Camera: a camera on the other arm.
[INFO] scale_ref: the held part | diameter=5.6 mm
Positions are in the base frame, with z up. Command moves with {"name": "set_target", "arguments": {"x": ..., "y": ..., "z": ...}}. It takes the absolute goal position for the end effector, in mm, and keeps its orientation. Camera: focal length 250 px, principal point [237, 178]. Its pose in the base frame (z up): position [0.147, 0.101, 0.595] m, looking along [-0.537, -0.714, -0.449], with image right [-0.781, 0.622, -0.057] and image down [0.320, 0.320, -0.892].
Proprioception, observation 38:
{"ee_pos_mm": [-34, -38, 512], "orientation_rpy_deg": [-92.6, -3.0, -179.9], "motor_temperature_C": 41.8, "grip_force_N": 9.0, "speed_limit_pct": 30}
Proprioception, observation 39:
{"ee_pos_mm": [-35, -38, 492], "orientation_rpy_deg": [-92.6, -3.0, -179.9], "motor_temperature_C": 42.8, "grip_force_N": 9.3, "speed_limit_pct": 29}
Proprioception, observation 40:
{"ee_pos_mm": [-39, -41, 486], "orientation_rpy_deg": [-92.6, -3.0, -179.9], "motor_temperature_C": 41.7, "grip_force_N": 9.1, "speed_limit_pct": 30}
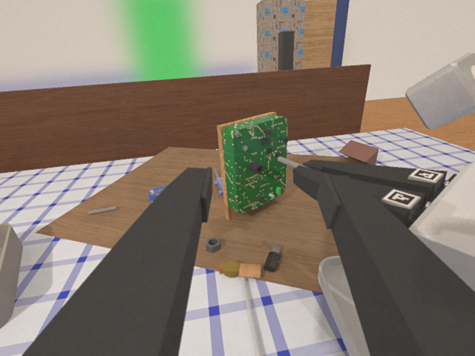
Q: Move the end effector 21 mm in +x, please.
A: {"name": "set_target", "arguments": {"x": -18, "y": -41, "z": 486}}
